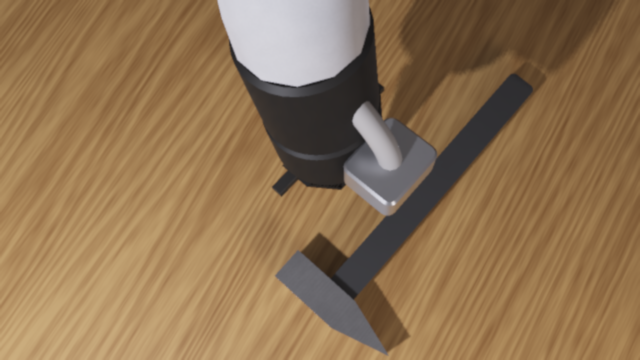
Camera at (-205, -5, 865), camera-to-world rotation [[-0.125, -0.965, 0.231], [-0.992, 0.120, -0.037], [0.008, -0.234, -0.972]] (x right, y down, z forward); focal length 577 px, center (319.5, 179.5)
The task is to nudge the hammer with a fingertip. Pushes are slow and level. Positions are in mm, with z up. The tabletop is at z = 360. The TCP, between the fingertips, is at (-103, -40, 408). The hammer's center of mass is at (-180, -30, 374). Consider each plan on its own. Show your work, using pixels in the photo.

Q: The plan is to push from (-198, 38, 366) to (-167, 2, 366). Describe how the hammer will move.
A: Center of mass: (341, 284)
Path: (263, 317) to (302, 273)
Looking along the push, its line passes 30 mm left of the center of mass.
Pushing on the left turns it clockwise.
Answer: It slides, and turns clockwise by about 20° (seen from above).

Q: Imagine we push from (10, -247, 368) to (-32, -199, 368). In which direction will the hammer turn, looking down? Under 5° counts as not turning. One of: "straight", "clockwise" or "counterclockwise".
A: Center of mass: (341, 284)
Path: (542, 51) to (501, 98)
Looking along the push, its line passes 1 mm right of the center of mass.
That leaves almost no lever to turn it.
Answer: straight

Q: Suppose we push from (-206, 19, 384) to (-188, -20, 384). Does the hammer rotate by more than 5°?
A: Center of mass: (341, 284)
Path: (286, 323) to (331, 294)
Looking along the push, its line passes 3 mm right of the center of mass.
That leaves almost no lever to turn it.
Answer: No

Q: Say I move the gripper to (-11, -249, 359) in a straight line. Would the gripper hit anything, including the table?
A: Path of the gripper's tip: (342, 184) to (546, 76)
Height above the table: 48 mm to -1 mm
After 137 mm, a finger hits the hammer at (473, 116).
Answer: Yes.
